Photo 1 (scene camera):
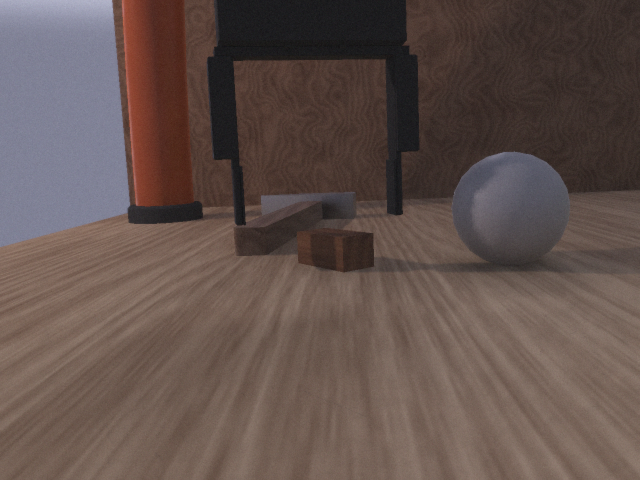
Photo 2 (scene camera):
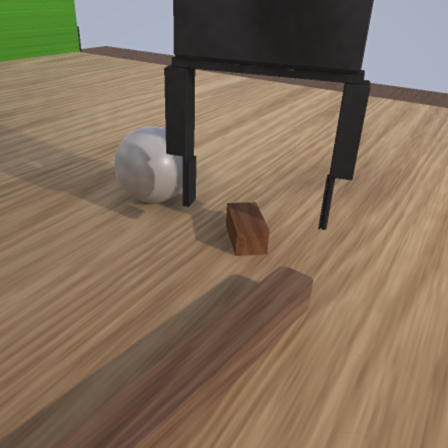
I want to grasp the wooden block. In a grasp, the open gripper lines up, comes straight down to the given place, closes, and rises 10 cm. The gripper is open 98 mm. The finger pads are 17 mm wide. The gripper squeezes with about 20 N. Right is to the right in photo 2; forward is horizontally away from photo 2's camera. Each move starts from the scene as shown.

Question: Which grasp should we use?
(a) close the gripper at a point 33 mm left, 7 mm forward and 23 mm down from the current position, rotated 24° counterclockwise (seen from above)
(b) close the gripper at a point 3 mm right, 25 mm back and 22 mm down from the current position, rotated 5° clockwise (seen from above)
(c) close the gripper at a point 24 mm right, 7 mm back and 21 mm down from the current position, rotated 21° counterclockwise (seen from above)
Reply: (a)

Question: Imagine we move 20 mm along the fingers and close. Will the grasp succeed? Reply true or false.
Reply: true

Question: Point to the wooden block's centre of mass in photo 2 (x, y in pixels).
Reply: (246, 227)
